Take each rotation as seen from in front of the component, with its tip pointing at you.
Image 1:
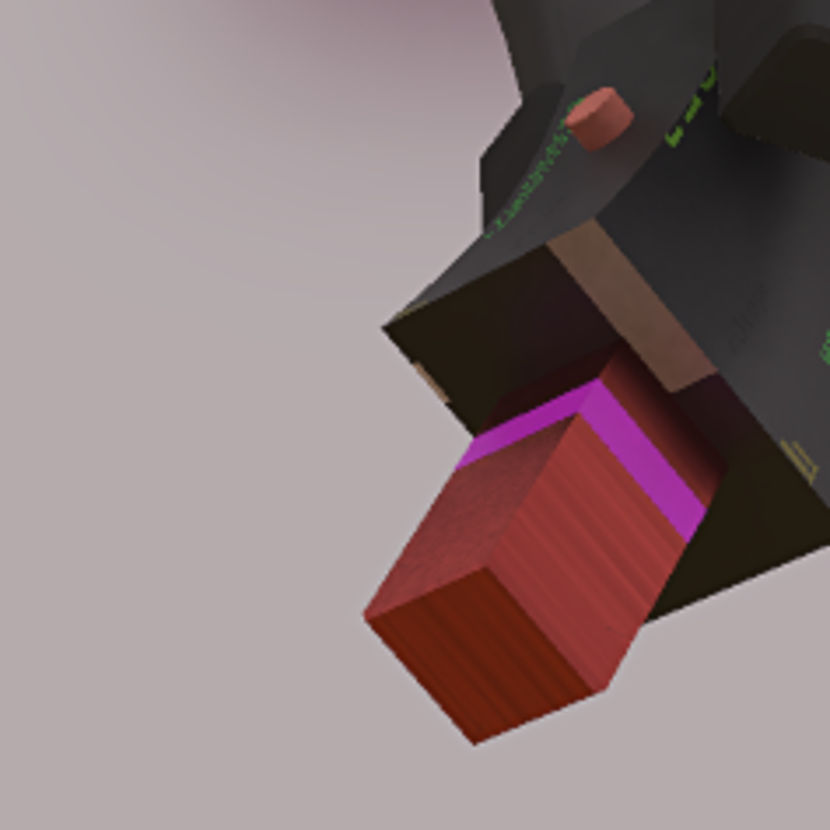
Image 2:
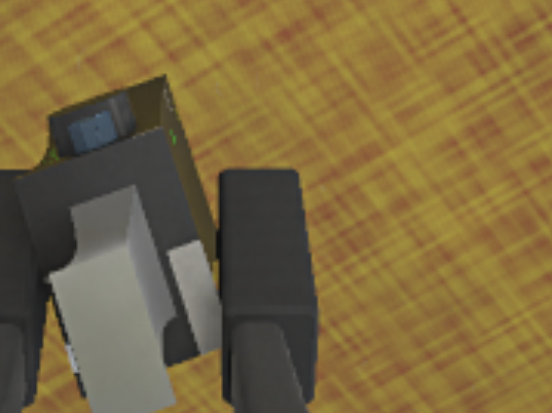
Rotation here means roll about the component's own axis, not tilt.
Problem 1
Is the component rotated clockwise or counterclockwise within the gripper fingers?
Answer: Clockwise
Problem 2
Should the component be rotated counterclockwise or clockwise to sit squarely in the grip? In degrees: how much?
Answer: Counterclockwise, 19°
